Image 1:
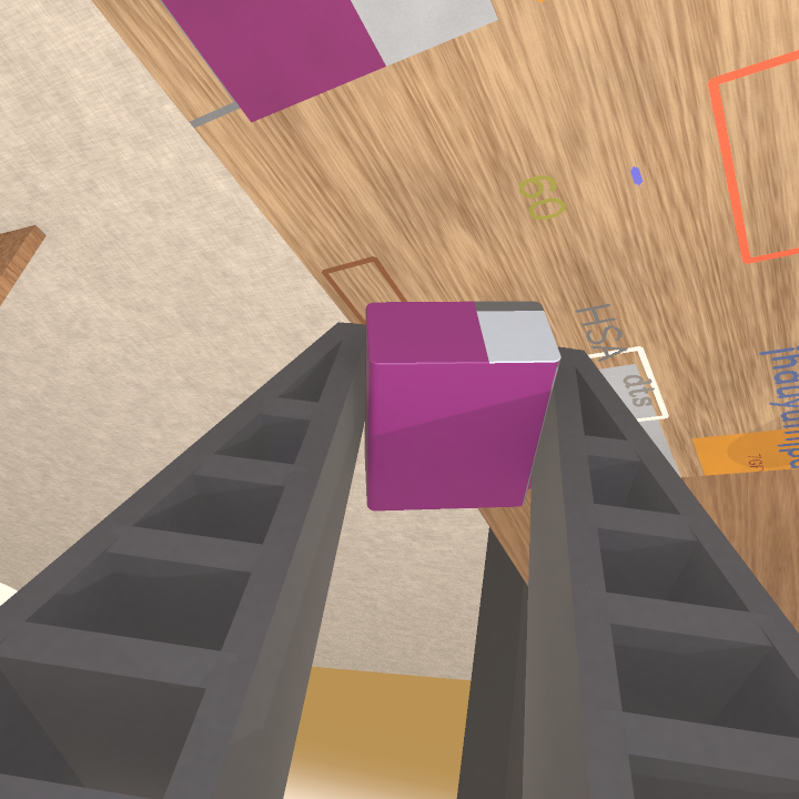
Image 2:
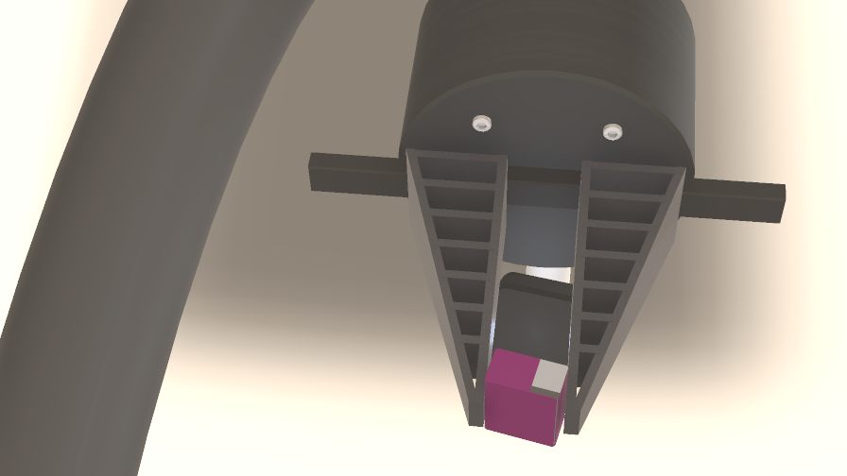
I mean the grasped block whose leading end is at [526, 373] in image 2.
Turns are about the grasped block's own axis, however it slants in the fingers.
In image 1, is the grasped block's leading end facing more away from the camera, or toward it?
away
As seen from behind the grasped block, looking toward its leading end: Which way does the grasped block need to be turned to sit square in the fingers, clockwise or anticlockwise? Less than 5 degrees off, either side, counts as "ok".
clockwise
